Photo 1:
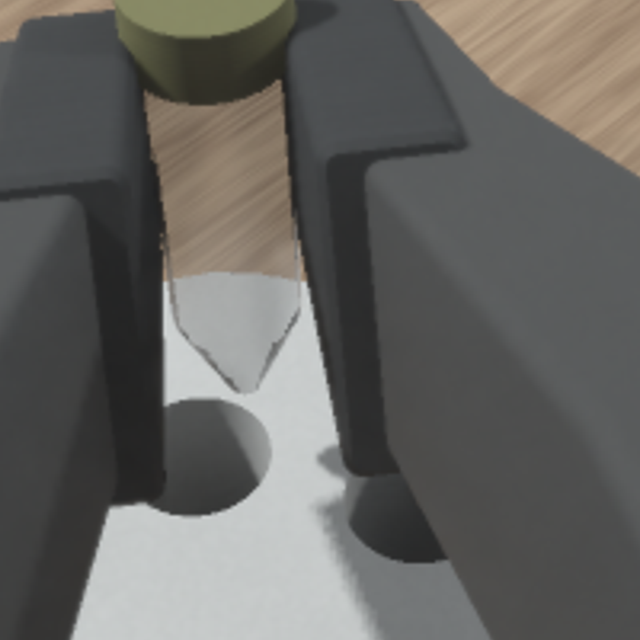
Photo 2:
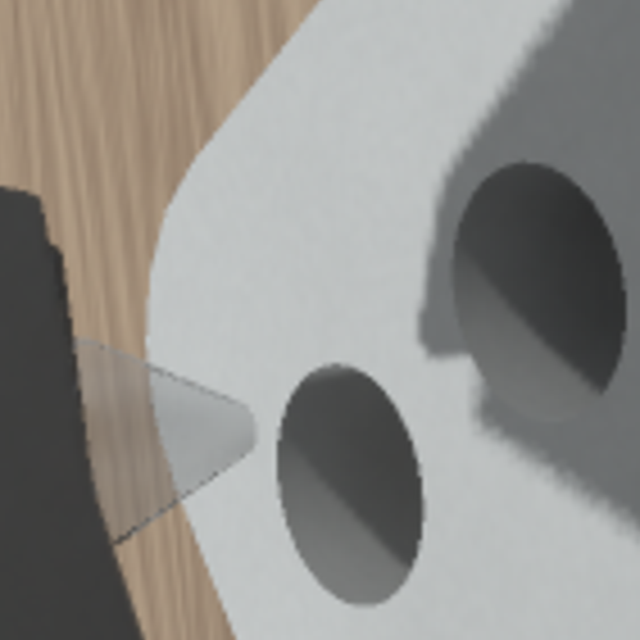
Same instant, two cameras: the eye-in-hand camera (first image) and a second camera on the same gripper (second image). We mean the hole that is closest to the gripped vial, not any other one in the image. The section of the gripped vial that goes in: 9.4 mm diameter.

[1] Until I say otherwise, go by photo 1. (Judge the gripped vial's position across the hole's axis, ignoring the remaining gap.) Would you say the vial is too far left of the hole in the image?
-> No
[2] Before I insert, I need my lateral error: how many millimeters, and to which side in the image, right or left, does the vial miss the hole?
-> 4.3 mm, right
